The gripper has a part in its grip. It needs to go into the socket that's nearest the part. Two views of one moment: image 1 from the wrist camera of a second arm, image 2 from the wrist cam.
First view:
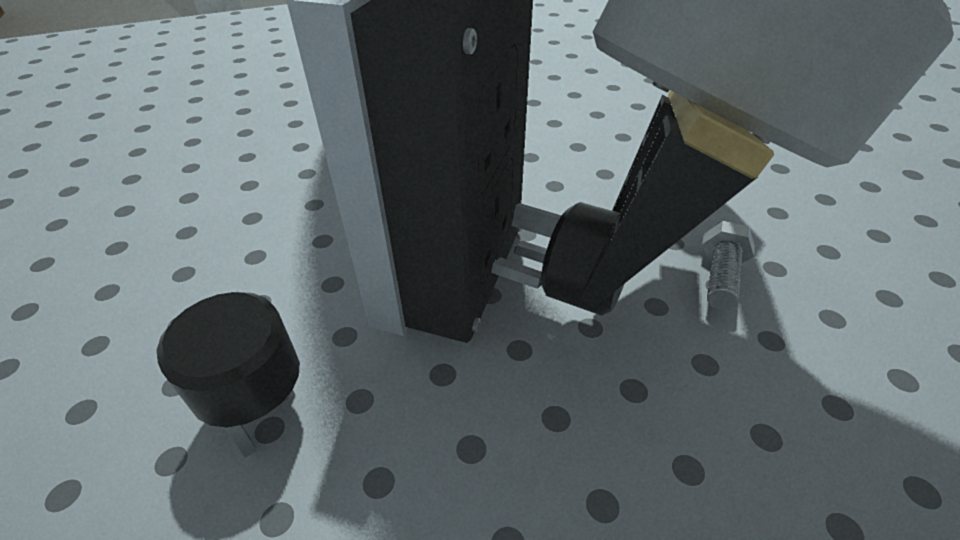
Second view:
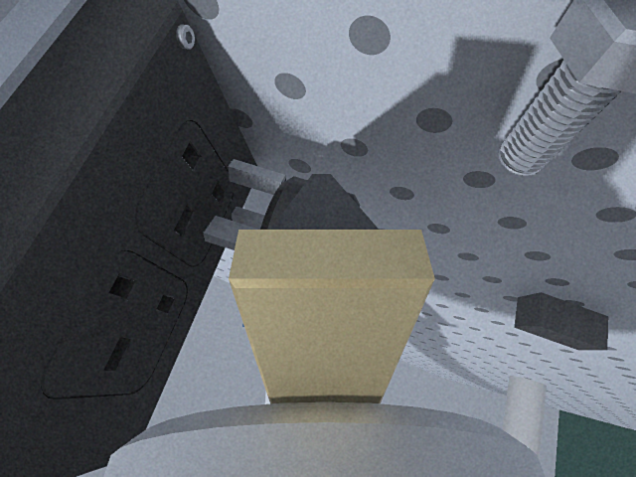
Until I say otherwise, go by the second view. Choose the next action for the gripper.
Swing the part's tail end 3° up in the image and 8° toward the camera, pivoting on its tip. Twist it 20° counterclockwise, as seen from its tail end. Shift the part 0.002 m up in the image and 0.005 m toward the camera. Then guide it straight in.
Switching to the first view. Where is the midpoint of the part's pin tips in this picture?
(510, 232)
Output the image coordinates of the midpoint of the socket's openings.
(497, 221)
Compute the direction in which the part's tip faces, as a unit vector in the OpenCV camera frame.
[-0.88, -0.31, 0.35]
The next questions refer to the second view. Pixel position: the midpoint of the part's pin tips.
(219, 212)
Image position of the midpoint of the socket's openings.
(194, 200)
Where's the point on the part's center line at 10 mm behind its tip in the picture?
(247, 220)
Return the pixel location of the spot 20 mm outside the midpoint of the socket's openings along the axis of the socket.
(250, 214)
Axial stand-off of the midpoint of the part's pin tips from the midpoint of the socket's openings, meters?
0.007 m
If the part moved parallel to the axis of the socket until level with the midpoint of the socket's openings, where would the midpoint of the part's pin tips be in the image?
(201, 207)
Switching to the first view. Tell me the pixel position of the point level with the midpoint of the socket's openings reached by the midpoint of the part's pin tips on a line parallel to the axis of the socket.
(493, 229)
